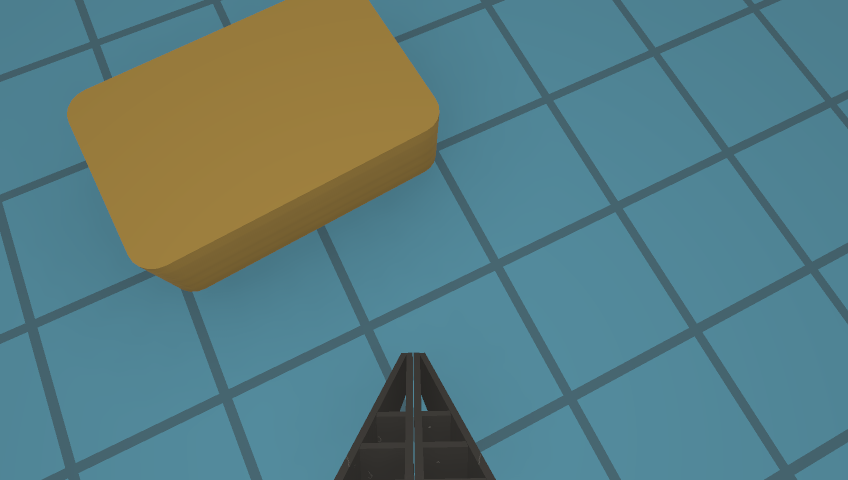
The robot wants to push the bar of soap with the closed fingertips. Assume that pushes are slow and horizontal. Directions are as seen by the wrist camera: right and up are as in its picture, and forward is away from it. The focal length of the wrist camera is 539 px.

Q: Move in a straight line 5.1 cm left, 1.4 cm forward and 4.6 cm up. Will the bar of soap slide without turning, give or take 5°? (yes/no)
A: no

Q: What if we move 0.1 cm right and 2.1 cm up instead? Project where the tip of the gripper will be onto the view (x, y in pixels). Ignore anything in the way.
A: [416, 292]

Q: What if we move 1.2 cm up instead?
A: [413, 324]
